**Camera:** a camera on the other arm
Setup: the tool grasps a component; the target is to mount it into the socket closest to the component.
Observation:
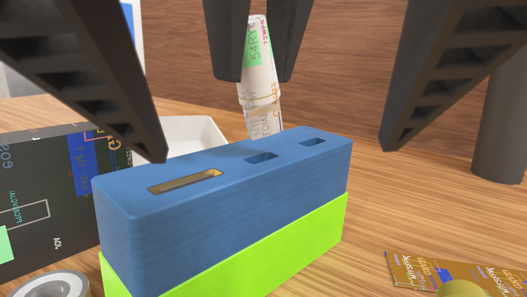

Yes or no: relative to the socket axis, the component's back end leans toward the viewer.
yes

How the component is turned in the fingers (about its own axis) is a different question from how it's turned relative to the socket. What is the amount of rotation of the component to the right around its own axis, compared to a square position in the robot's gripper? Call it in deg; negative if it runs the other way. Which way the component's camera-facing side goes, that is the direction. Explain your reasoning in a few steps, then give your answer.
Across its tip, its midline runs from [250, 138] to [280, 128]
Square in the fingers, that would run from [254, 141] to [276, 125]
So it's rolled about 25° to the left
Final answer: -25

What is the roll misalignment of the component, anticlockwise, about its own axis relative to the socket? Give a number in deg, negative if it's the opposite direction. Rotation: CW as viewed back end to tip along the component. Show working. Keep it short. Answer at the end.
Across its tip, its midline runs from [250, 138] to [280, 128]
Matched to the socket, that would run from [254, 141] to [276, 125]
So it's rolled about 26° clockwise
Final answer: -26

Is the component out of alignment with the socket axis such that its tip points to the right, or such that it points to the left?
right

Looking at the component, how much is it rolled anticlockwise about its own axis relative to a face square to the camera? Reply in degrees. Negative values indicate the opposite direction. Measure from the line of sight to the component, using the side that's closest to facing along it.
+14
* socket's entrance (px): [261, 157]
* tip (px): [265, 133]
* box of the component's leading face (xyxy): [249, 125, 282, 140]
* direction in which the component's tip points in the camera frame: [0.14, 0.80, 0.58]
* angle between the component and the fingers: 24°

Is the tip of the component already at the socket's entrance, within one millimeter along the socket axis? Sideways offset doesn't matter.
no
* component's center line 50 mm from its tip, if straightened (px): [271, 37]
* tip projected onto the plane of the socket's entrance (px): [264, 156]
